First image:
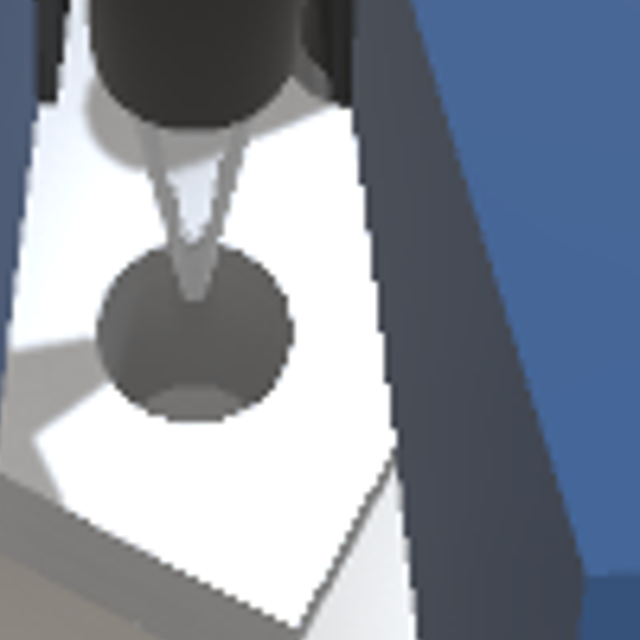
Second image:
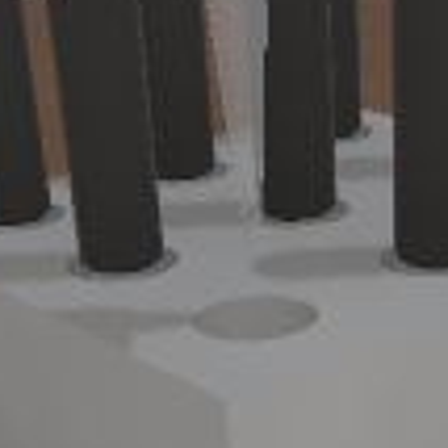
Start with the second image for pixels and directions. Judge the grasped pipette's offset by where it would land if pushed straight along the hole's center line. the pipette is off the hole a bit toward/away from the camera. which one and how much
away, 1.1 mm
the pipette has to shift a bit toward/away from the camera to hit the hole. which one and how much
toward, 1.1 mm
